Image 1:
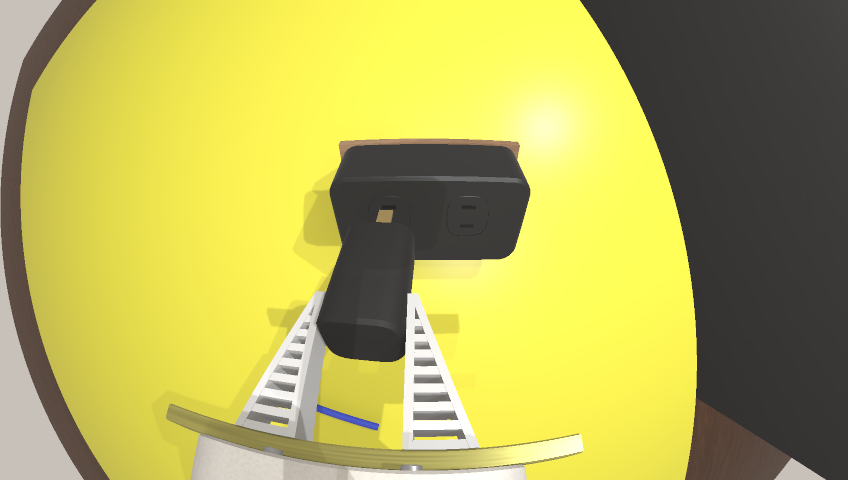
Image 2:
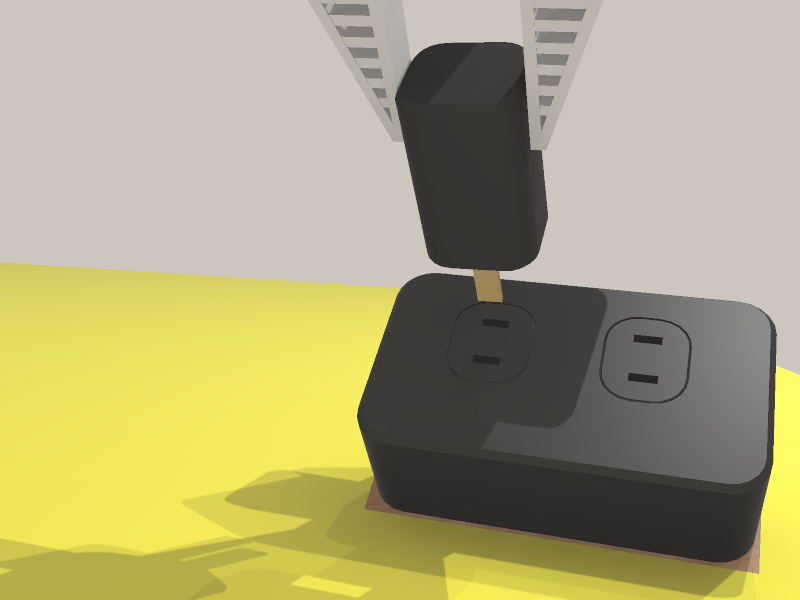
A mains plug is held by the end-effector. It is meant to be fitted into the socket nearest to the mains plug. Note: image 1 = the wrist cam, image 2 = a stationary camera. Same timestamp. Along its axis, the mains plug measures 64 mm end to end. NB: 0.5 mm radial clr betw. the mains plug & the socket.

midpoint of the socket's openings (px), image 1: [389, 217]
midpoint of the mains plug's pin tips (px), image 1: [387, 221]
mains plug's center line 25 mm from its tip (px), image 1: [378, 259]
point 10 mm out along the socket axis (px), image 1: [388, 230]
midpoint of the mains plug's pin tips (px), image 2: [495, 283]
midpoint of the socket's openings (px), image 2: [490, 341]
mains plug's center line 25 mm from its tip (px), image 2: [484, 209]
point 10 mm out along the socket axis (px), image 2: [487, 316]
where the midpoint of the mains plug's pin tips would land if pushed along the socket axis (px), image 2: [499, 316]
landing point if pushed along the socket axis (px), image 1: [389, 203]

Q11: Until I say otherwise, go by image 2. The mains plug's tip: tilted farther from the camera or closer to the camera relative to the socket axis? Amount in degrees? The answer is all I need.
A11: 4.2° closer

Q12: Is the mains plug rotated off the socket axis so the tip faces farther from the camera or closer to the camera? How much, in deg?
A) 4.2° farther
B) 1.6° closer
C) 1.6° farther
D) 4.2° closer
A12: D

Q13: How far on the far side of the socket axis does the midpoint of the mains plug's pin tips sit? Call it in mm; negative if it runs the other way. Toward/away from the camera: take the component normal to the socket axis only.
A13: 8

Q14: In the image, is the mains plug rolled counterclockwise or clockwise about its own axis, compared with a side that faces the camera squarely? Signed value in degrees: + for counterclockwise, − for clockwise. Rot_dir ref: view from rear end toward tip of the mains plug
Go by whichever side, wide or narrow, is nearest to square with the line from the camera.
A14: -17.5

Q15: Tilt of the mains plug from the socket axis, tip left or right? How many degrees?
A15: 1.9° right

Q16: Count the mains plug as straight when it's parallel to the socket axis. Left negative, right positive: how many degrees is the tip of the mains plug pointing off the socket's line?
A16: 1.9°

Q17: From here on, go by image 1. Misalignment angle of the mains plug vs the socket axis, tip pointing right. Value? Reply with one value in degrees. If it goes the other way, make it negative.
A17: 3.5

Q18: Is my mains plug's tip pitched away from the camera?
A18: Yes.

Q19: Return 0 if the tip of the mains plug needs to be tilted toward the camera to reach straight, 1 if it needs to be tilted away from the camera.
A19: 0
